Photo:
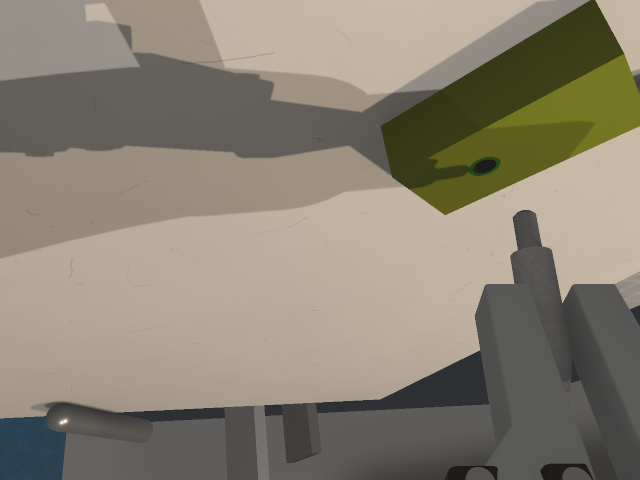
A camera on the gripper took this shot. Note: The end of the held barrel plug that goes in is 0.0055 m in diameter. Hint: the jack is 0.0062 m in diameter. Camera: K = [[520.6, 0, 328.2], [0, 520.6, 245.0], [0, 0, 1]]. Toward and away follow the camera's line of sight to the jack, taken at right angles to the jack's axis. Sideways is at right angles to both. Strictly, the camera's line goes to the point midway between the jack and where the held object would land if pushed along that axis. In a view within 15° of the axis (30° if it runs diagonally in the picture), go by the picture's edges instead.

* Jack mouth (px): [484, 166]
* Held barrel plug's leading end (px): [523, 213]
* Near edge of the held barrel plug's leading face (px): [522, 210]
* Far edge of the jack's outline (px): [486, 172]
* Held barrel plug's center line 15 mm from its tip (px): [533, 270]
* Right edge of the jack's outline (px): [496, 162]
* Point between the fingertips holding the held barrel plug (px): [542, 301]
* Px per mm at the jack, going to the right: 4.1
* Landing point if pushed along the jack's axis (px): [506, 165]
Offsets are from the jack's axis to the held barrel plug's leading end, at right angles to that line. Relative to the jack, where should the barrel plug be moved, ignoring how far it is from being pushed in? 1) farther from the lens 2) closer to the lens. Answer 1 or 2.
2
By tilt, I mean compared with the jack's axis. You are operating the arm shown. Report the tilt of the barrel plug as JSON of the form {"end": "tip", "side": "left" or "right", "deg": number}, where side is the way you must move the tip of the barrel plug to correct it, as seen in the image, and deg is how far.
{"end": "tip", "side": "left", "deg": 7.9}
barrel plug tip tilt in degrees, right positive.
7.9
